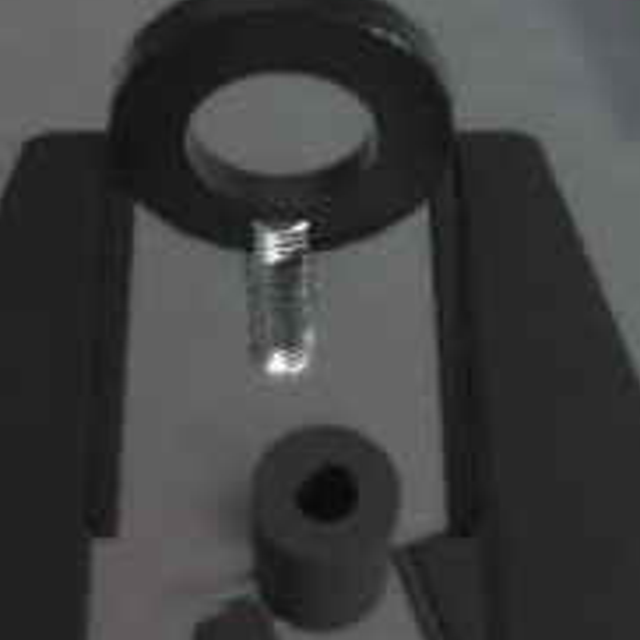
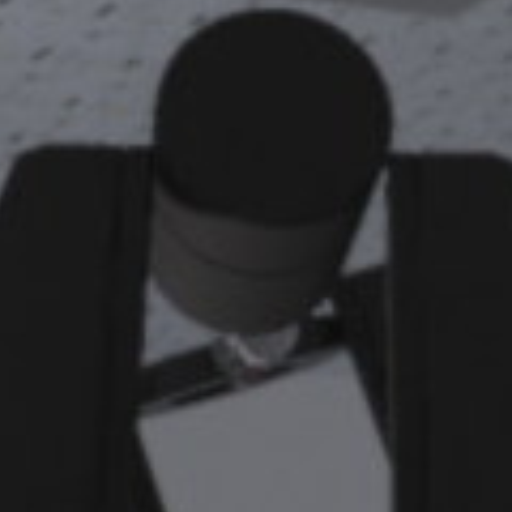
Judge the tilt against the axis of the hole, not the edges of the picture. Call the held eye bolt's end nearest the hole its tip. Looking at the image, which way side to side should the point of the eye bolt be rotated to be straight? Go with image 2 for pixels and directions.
Left

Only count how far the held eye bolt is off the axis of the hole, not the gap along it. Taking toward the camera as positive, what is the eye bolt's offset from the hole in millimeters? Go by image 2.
-3.1 mm

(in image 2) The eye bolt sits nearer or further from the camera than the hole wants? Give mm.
Further, 3.1 mm.

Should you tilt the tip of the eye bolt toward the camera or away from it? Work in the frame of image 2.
away

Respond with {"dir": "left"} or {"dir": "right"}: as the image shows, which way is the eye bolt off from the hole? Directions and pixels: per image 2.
{"dir": "right"}

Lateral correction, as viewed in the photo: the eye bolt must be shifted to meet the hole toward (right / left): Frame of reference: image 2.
Left
